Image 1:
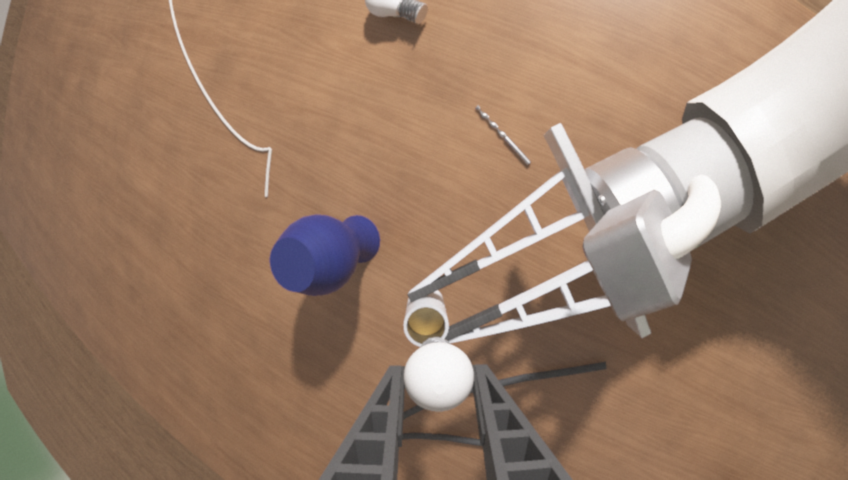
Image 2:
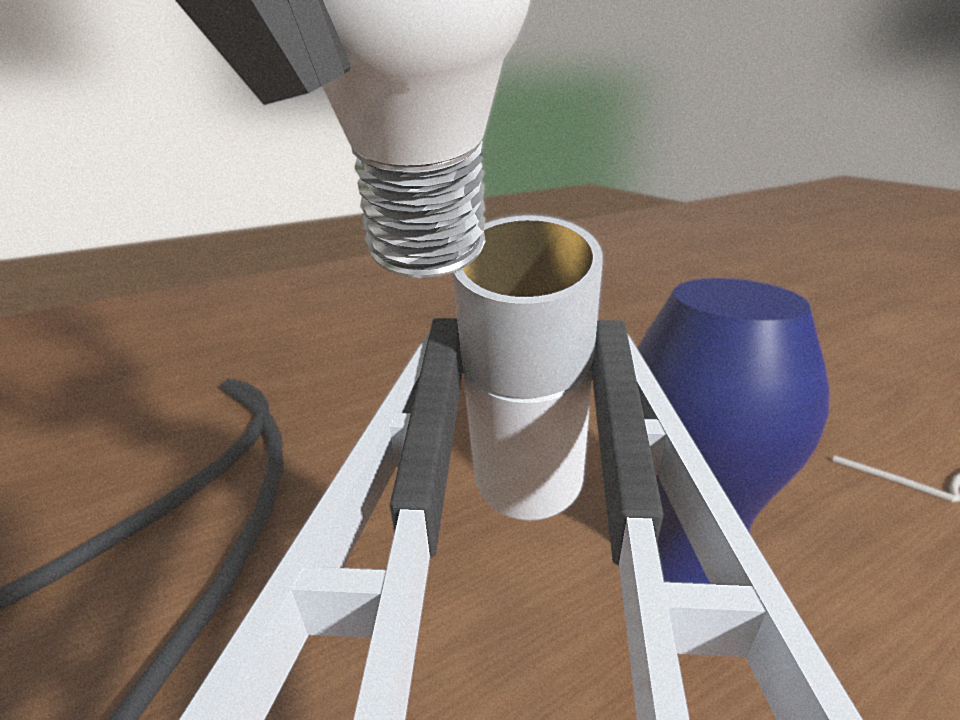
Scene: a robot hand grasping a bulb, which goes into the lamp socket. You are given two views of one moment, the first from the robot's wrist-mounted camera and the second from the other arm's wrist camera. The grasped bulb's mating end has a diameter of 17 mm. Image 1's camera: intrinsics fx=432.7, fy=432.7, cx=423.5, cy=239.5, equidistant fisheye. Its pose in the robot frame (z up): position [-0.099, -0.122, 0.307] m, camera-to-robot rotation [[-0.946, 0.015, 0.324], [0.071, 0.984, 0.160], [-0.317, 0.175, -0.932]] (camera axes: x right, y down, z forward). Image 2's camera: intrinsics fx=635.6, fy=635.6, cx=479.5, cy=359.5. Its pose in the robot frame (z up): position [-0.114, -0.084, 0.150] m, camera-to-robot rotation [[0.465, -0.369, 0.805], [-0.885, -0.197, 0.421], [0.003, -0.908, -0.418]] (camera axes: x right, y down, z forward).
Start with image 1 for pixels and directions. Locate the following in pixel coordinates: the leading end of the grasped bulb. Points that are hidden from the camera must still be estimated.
(436,353)

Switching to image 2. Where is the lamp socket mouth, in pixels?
(526,255)

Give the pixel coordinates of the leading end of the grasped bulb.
(426,244)

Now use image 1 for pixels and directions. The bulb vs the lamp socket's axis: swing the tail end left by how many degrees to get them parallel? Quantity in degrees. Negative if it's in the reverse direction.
0.1

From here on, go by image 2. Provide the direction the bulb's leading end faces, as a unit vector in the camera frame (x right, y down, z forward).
[0.02, 0.70, 0.71]

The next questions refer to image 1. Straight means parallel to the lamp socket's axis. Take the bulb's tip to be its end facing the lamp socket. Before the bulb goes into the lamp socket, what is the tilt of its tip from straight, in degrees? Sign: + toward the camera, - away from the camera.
-2.7°

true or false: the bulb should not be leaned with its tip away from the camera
true

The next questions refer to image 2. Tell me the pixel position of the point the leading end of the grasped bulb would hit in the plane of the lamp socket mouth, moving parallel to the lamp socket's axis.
(427,250)

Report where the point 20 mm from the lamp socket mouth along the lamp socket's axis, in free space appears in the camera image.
(524,115)

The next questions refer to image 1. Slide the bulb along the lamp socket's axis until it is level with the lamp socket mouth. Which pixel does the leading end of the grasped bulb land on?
(436,352)

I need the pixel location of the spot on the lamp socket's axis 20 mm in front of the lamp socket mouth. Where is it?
(426,338)

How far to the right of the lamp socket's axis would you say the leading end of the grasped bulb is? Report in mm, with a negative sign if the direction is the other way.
4.2

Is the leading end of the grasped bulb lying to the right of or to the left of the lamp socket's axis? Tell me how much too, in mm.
4.2 mm right

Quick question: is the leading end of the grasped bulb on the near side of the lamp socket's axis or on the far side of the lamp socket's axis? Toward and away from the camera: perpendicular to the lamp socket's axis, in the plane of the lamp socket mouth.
Far side

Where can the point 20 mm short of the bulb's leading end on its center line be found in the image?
(437,365)

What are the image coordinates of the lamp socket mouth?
(426,326)

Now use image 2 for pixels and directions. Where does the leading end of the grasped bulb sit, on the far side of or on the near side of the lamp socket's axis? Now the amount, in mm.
3.2 mm to the far side
